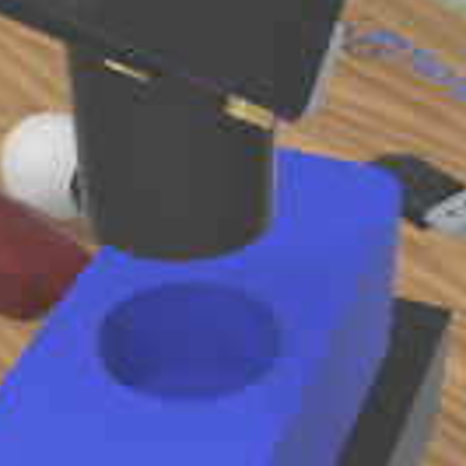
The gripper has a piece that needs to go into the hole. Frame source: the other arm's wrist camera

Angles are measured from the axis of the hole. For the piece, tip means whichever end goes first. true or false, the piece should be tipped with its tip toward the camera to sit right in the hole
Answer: false
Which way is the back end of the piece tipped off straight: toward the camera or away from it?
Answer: The back end is tipped away from the camera.
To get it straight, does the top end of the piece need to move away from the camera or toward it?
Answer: Toward
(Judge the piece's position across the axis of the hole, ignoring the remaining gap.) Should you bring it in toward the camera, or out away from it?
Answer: In toward the camera
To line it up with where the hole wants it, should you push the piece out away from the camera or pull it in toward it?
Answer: Pull in
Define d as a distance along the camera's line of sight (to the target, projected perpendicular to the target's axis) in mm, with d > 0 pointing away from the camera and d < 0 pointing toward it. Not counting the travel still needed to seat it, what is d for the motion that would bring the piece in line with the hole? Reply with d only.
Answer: -7.4
